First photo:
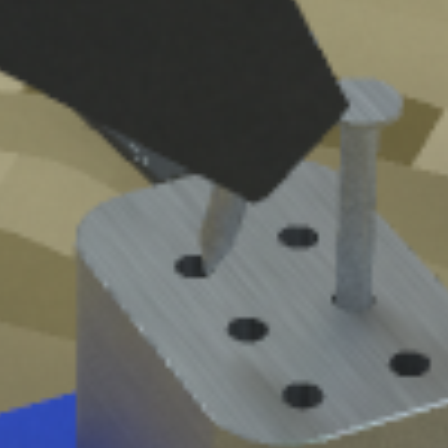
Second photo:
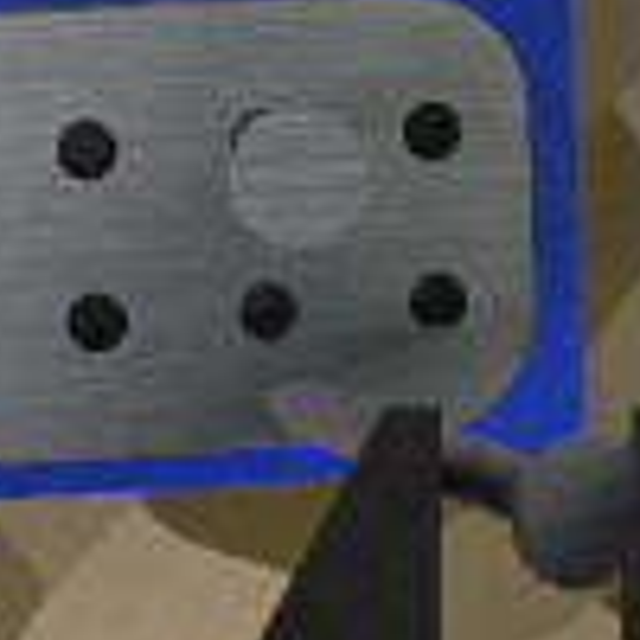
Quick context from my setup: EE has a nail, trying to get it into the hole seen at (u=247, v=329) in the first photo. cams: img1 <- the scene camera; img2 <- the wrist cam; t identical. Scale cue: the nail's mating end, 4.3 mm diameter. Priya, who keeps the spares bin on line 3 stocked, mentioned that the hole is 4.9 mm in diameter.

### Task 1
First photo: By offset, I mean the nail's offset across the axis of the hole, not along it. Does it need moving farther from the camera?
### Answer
Yes.

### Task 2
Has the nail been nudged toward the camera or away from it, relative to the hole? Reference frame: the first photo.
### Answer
Toward it

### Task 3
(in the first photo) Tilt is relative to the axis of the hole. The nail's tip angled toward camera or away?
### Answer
away

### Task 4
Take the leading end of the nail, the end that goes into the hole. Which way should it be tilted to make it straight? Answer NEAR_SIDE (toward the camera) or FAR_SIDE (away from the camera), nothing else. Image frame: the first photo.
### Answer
NEAR_SIDE

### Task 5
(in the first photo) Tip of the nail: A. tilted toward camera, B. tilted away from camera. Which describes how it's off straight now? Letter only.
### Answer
B

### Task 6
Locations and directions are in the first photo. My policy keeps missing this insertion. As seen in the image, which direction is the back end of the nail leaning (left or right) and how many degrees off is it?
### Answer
Right, 10 degrees

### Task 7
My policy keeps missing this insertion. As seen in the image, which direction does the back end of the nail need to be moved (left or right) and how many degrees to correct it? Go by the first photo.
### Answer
Left, 10 degrees

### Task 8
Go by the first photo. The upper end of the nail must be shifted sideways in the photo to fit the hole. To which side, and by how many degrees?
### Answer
Left, 10°

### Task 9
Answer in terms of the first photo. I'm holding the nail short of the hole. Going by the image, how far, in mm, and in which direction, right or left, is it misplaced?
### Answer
4.8 mm, left

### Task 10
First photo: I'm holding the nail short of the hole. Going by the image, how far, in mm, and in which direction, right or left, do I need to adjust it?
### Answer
4.8 mm, right

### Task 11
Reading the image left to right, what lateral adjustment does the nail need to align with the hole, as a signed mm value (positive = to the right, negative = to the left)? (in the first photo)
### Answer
+4.8 mm
